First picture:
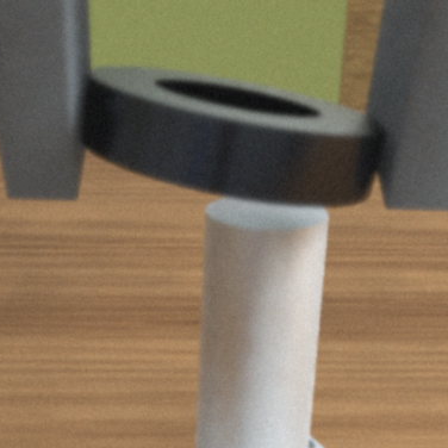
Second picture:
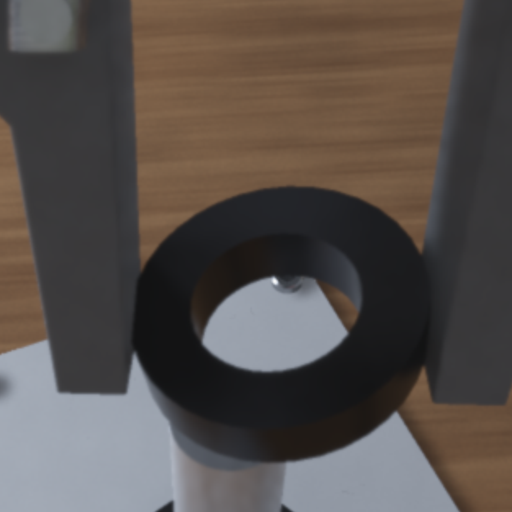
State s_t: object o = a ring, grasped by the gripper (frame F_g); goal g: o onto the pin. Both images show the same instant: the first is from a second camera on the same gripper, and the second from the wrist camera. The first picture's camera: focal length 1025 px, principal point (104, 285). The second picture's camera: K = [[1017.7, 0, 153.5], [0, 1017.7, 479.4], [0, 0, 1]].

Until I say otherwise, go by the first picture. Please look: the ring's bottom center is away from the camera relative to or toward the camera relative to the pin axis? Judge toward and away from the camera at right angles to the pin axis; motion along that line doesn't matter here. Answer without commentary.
Toward
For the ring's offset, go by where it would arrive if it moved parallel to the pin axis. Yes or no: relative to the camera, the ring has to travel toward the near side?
No
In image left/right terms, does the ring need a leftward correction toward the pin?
No
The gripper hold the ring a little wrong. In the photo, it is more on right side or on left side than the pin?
Left side
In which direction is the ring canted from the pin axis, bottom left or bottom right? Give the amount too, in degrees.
9° left
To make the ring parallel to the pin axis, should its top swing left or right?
Left
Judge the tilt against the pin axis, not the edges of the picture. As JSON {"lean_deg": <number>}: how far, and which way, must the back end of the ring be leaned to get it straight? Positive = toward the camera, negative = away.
{"lean_deg": 3}
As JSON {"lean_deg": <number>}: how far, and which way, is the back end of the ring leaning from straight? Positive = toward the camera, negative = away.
{"lean_deg": -3}
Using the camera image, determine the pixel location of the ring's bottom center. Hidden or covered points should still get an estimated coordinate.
(223, 164)
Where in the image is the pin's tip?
(266, 211)
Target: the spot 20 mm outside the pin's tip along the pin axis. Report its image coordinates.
(276, 50)
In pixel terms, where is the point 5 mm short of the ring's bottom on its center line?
(232, 122)
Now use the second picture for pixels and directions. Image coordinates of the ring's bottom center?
(281, 339)
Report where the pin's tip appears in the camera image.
(230, 418)
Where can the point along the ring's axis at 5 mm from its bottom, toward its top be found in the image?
(277, 315)
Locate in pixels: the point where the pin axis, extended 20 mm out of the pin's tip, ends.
(233, 316)
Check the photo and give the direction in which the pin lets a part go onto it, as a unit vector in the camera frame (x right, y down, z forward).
[0.05, 0.50, 0.86]
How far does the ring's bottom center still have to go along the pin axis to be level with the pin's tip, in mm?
7.6 mm
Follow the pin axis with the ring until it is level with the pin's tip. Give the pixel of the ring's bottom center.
(278, 376)
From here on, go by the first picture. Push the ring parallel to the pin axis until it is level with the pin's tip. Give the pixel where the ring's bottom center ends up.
(220, 225)
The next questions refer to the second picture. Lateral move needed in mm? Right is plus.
-5.7 mm
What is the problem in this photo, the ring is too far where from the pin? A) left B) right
B
